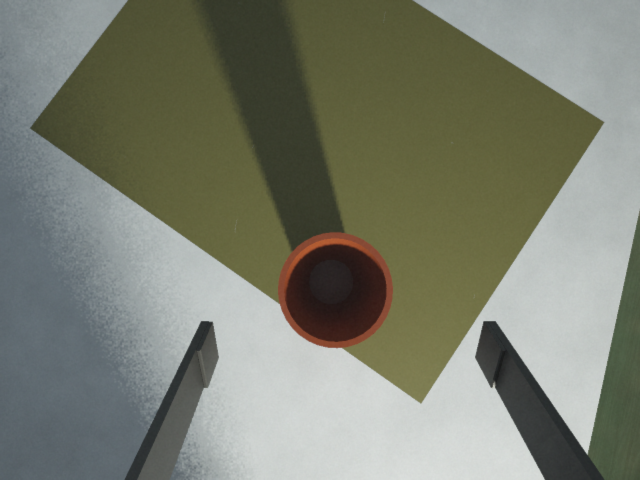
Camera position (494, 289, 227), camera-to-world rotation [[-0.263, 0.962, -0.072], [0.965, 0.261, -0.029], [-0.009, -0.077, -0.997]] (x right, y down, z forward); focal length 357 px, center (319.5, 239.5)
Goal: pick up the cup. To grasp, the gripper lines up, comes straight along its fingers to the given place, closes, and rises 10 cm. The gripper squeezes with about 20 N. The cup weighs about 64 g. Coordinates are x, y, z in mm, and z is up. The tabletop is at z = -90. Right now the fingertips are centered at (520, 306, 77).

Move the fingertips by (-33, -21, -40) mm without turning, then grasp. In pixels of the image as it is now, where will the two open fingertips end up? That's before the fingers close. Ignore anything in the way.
(219, 252) and (422, 252)

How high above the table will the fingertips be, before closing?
127 mm

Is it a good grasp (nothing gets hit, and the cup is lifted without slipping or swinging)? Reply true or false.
false
